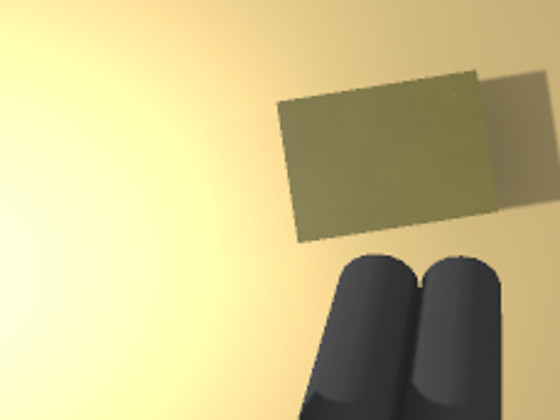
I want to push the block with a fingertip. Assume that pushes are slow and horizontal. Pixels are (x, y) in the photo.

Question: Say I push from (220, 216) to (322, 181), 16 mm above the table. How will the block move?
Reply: It slides along with almost no turn.
